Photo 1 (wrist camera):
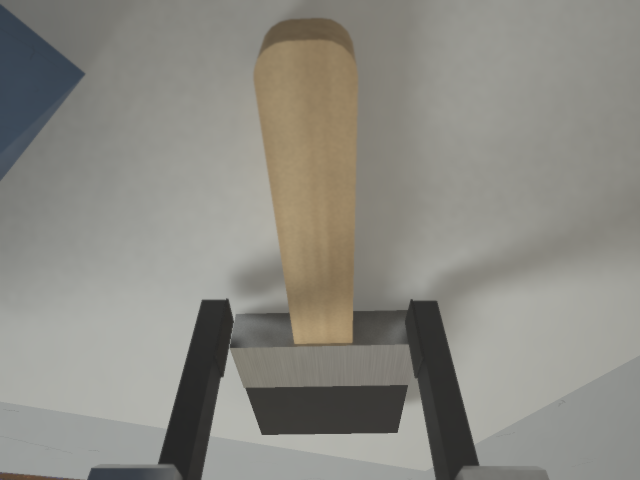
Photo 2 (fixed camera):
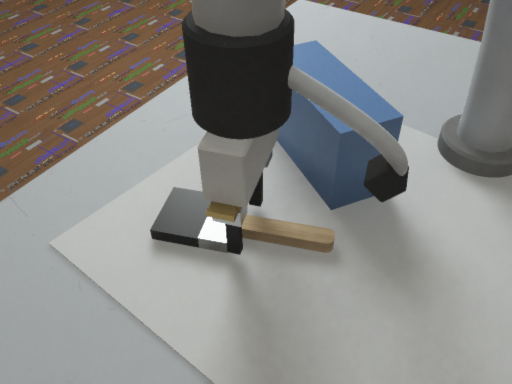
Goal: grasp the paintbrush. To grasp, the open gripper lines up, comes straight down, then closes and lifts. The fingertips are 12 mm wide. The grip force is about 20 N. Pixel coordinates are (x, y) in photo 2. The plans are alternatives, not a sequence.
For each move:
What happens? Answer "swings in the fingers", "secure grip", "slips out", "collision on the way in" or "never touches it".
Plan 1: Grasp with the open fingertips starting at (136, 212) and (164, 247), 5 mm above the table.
slips out
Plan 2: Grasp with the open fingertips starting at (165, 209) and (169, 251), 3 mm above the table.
collision on the way in
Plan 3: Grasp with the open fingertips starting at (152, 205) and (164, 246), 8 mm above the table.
slips out
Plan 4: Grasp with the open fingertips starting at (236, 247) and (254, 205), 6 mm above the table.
secure grip
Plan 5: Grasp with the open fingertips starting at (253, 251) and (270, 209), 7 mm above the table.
secure grip
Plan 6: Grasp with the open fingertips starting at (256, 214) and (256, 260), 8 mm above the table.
secure grip
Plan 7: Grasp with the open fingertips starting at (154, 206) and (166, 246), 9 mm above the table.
slips out
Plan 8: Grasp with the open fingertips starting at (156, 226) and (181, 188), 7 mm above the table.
collision on the way in
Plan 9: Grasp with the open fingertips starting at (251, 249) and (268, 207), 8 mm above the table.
secure grip
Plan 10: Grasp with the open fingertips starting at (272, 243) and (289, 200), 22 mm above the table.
never touches it
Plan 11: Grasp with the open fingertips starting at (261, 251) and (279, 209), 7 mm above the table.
secure grip
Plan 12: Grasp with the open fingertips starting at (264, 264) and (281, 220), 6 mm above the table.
secure grip
